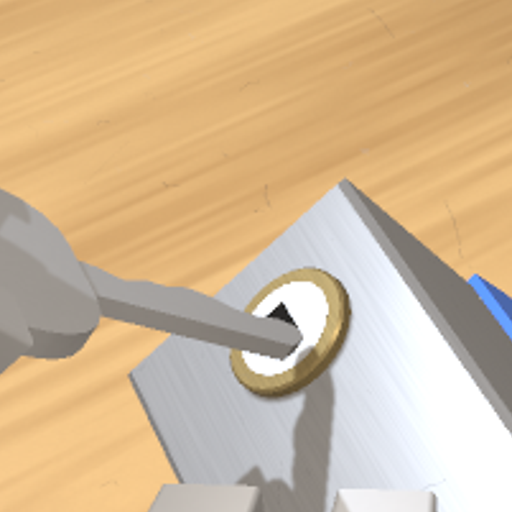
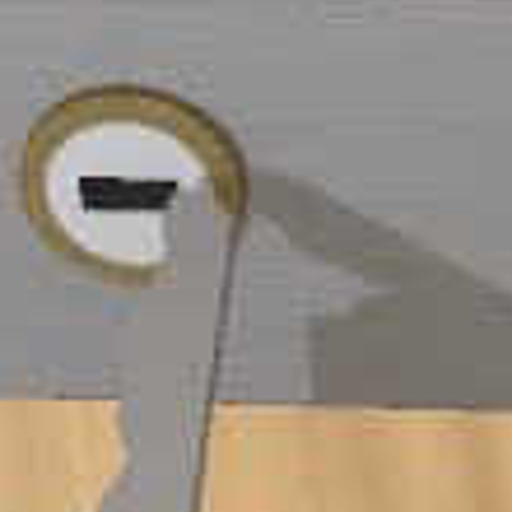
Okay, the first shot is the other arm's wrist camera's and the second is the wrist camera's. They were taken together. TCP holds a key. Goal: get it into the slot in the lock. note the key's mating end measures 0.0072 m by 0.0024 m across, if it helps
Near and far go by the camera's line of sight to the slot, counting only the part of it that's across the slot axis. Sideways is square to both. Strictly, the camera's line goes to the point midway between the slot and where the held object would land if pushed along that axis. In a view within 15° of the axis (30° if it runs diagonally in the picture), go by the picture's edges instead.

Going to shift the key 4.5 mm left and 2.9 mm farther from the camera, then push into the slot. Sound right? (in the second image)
Not yet. Tilt the key's tail end 8° left and 15° closer to the camera, pivoting on its leading end. Then make that move, and slide it straight in.
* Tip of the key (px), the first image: (296, 340)
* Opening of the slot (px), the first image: (284, 327)
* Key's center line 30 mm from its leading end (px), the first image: (86, 285)
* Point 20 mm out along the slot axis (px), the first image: (181, 254)
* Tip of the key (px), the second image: (192, 198)
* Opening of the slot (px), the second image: (130, 194)
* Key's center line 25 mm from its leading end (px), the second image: (150, 463)
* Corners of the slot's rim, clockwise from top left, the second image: (78, 176), (179, 179), (182, 213), (82, 210)
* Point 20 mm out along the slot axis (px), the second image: (73, 342)
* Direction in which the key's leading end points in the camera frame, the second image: [-0.02, -0.76, 0.65]
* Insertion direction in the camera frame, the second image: [0.00, -0.54, 0.84]
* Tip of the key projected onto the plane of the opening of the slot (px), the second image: (197, 185)
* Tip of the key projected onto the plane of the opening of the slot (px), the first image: (305, 347)
